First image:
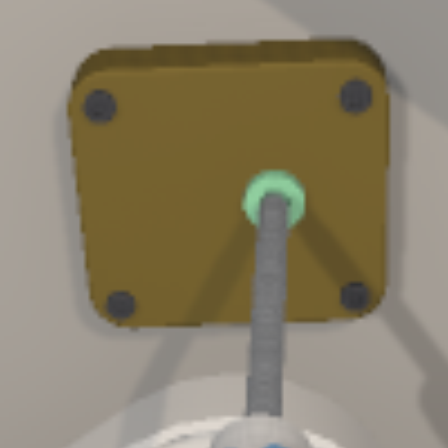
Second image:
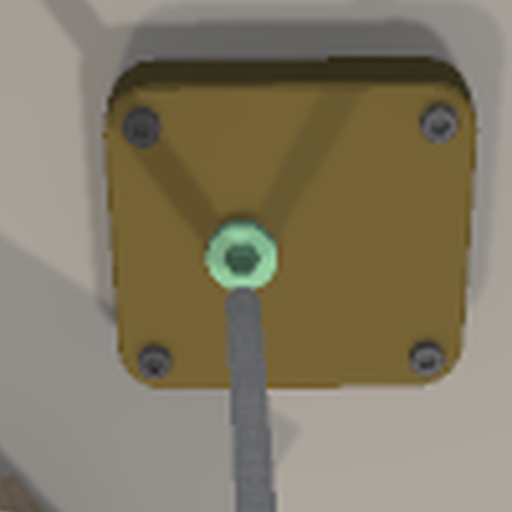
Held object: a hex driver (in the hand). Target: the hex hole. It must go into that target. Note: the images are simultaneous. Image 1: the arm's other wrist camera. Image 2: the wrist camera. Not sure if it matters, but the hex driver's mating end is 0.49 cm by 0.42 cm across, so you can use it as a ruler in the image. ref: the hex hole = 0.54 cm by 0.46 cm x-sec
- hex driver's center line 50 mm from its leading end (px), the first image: (265, 376)
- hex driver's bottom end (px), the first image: (273, 206)
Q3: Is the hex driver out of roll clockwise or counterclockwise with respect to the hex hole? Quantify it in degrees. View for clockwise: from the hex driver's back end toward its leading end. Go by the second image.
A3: Can't tell exactly from this view: somewhere between 32° clockwise and 7° counterclockwise. A closer look or another angle would help.
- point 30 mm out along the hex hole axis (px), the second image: (241, 362)
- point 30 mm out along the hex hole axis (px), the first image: (276, 296)
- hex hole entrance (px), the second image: (242, 259)
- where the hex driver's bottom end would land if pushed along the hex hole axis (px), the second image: (243, 278)
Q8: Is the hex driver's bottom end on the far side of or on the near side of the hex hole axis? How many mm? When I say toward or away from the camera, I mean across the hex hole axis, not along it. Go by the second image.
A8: far side, 3 mm
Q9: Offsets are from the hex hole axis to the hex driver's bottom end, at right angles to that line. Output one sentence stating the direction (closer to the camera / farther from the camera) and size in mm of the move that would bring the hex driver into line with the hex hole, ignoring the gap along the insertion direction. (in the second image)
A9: Move it 3 mm closer to the camera.
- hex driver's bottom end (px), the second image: (243, 299)
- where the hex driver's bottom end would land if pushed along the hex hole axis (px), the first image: (273, 187)
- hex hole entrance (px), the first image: (274, 204)
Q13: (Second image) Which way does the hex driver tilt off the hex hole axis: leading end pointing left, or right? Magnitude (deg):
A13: left, 2°
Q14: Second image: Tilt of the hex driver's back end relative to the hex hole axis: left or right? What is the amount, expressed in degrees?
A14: right, 2°
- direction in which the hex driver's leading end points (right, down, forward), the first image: [0.05, -0.63, 0.78]
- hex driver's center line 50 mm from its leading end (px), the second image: (254, 492)
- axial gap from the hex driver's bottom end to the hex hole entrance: 7 mm
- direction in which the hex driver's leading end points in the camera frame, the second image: [-0.03, -0.62, 0.78]
